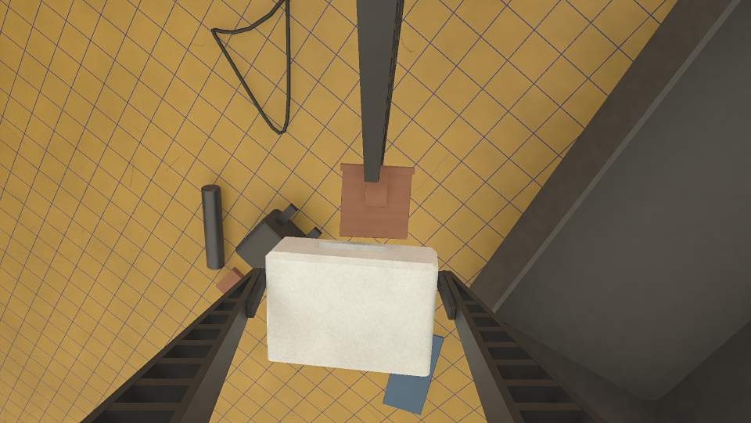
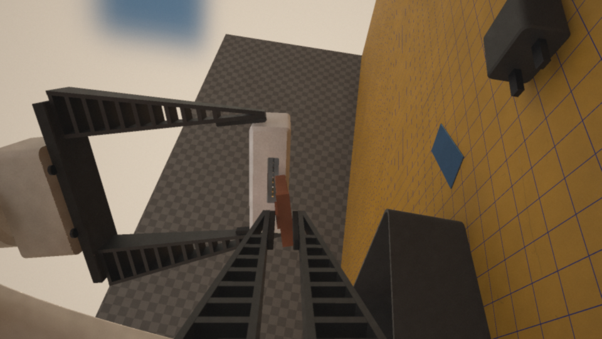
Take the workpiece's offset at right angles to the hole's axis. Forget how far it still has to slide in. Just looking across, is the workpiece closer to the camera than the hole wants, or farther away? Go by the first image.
farther away
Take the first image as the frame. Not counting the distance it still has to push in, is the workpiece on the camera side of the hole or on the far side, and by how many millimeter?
On the far side, 4.1 mm.
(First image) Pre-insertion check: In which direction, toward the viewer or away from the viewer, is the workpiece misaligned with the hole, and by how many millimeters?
Away from the viewer, 4.1 mm
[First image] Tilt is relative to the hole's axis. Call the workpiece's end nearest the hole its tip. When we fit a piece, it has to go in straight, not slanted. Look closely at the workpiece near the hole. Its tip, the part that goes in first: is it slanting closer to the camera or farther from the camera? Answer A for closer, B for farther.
A
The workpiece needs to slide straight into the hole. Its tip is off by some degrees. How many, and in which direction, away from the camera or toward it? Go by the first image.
4 degrees, toward the camera.
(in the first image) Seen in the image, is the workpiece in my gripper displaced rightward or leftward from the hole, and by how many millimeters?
Rightward, 7.7 mm
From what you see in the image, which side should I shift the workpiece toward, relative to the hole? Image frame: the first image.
The left
